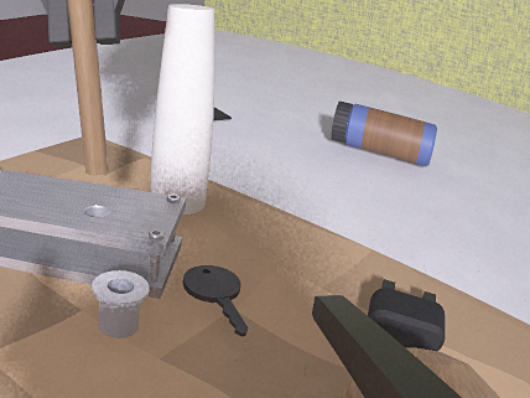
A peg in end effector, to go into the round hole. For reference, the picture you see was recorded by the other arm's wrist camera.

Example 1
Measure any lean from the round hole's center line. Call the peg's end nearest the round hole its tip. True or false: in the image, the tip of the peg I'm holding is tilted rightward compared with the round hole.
True

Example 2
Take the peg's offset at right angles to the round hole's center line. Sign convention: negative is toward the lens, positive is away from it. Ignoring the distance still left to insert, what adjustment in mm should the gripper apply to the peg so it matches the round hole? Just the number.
4.0
